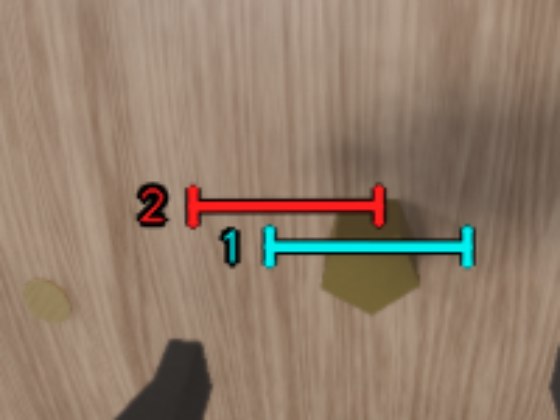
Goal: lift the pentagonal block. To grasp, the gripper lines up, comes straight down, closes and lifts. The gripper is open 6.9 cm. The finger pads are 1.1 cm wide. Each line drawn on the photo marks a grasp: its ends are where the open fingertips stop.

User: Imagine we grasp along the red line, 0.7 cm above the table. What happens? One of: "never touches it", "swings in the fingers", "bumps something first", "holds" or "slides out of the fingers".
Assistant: bumps something first
